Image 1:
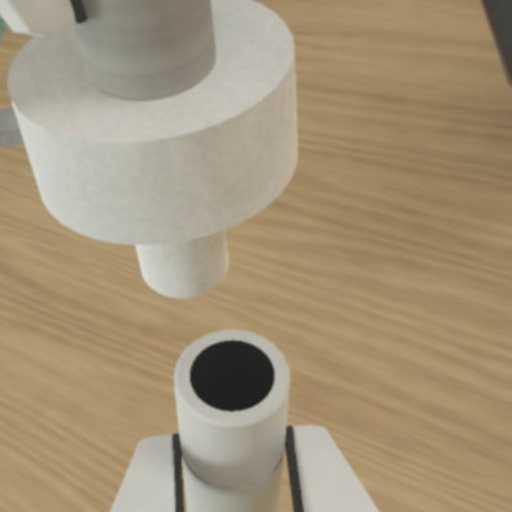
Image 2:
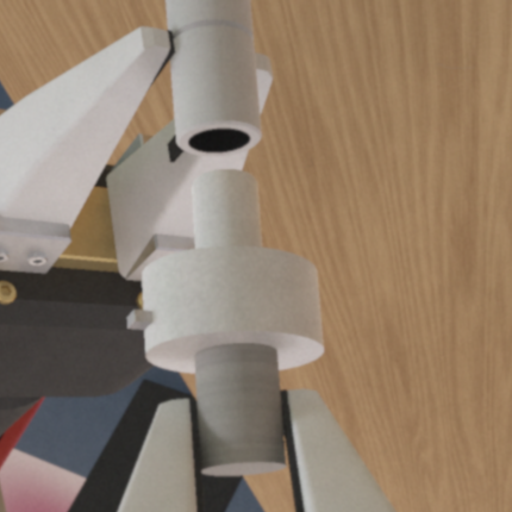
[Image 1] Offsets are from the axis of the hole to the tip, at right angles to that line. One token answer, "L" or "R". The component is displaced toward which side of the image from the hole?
L

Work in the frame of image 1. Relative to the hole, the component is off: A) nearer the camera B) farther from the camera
B

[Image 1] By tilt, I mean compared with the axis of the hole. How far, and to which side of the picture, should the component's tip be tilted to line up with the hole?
4° to the left

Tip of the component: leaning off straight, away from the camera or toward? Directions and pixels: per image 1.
Toward

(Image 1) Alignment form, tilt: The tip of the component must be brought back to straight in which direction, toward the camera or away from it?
The tip must be brought back 5° away from the camera.
